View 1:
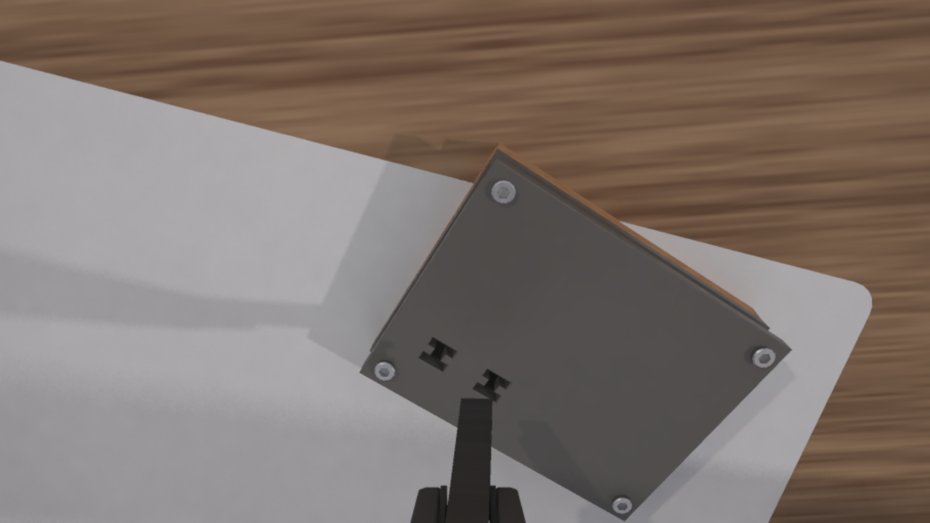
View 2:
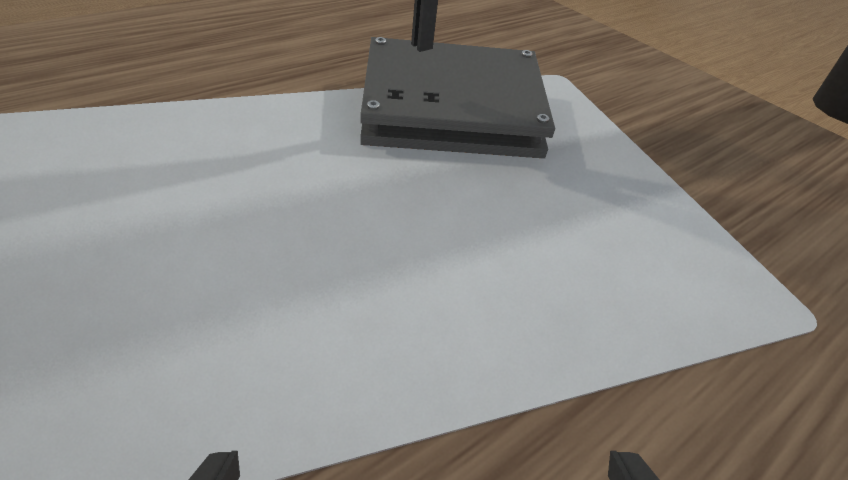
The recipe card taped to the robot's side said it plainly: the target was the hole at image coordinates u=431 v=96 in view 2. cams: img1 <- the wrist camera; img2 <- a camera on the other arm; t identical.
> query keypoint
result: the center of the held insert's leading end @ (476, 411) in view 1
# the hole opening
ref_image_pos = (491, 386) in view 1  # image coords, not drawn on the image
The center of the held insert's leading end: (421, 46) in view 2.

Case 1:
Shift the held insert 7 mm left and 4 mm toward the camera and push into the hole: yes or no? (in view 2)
No. That move goes the wrong way. Roll the held insert 32° clockwise, as seen from its rear end. Move the held insert 7 mm right and 4 mm toward the camera. Then push it straight in.
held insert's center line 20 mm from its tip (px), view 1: (472, 472)
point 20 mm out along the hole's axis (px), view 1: (489, 432)
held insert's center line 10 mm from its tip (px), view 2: (423, 25)
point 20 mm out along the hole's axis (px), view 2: (435, 58)
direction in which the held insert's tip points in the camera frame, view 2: [-0.09, 0.65, 0.75]
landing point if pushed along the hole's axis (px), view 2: (417, 90)
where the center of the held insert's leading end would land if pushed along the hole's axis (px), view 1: (480, 361)
